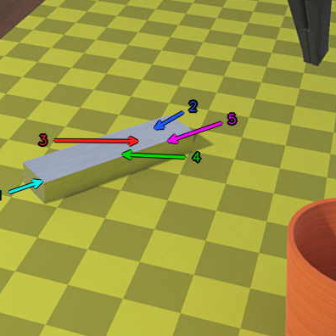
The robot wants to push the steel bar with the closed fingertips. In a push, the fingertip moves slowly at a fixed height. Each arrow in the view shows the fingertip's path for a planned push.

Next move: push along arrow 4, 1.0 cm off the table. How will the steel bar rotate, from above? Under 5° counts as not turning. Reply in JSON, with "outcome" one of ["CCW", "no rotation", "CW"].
{"outcome": "CCW"}
